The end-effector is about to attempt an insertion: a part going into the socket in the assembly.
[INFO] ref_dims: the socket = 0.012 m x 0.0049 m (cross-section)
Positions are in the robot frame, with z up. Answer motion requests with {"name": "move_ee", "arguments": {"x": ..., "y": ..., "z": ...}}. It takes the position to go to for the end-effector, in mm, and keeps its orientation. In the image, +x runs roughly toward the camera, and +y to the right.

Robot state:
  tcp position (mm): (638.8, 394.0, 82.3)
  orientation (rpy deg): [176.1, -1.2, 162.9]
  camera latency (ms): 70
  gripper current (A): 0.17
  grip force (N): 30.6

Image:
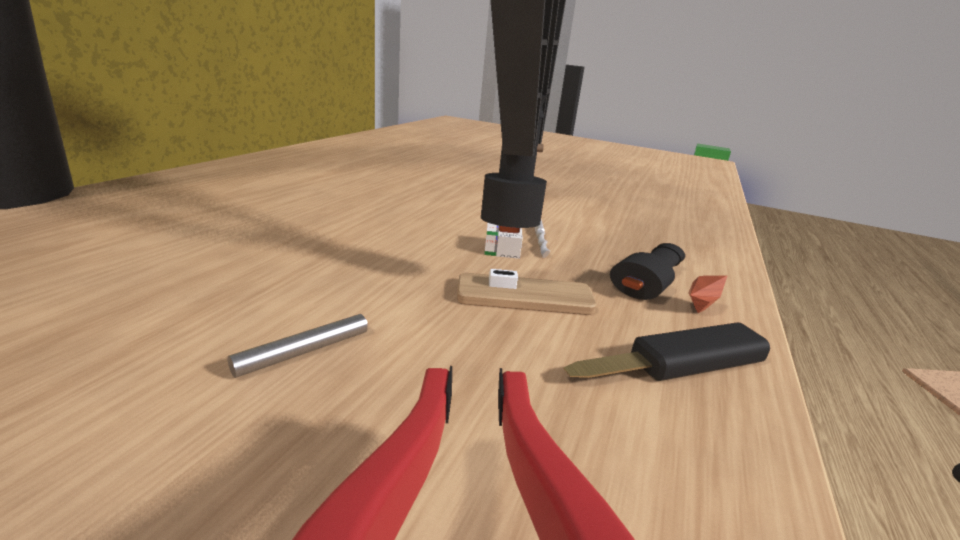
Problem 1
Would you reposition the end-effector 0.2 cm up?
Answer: {"name": "move_ee", "arguments": {"x": 638.8, "y": 394.0, "z": 84.3}}
